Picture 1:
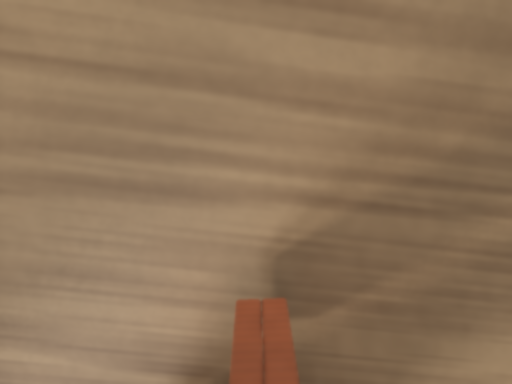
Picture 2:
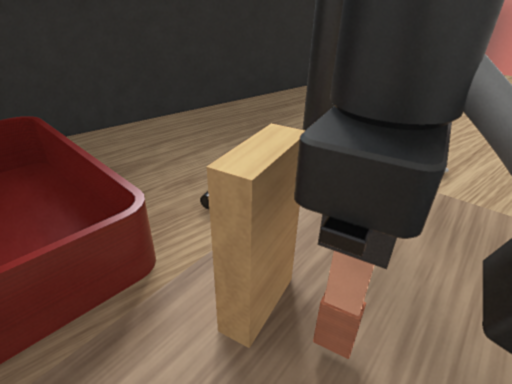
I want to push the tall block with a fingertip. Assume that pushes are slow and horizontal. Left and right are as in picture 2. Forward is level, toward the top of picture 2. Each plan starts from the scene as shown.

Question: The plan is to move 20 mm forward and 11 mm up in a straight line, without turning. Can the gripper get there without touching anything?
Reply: Yes.

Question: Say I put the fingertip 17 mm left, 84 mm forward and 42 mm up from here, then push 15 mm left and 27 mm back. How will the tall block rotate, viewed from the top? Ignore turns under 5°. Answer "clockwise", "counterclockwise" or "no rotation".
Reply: no rotation

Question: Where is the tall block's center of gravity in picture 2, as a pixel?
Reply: [260, 237]
